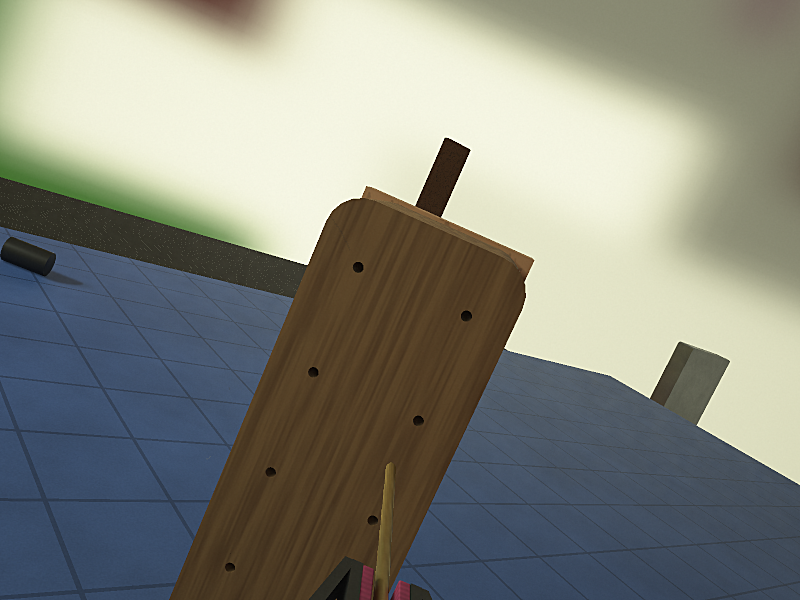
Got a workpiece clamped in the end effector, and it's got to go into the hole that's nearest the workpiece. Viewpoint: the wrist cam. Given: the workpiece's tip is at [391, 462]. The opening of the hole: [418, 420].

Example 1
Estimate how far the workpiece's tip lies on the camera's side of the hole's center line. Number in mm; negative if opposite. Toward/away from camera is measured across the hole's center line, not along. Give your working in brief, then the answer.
Tip at [391, 462], hole at [418, 420]
Gap along the axis ≈ 11.4 mm
Pushed straight in, it lands at [397, 446]
Its miss has a component of 30.9 px farther from the camera
Scale that way ≈ 4.08 px/mm
Offset = 30.9 / 4.08 = 7.6 mm
Answer: -7.6
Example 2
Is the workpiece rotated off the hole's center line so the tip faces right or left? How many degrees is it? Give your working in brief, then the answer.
Tip at [391, 462]
50 mm back along its center line: [382, 579]
If it were straight, that would be at [348, 573]
The difference has a component of 33.8 px right
At about 6.57 px/mm, that's 33.8 / 6.57 = 5.1 mm
Its back end leans asin(5.1 / 50) = 6° that way, so its tip points left
Answer: 6° left
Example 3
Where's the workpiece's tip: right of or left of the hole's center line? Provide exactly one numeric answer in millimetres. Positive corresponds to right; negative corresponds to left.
-2.5
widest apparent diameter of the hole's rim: 11 px
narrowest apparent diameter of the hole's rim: 11 px
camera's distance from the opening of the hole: 17.2 cm
